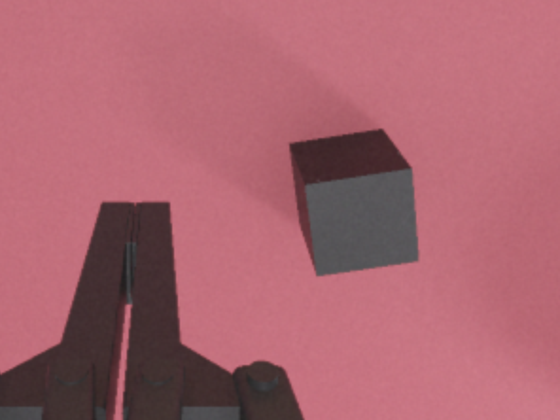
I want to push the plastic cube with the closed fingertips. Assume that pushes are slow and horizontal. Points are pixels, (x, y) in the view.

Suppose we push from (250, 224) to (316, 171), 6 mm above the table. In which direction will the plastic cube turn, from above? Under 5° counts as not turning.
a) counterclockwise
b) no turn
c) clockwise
c
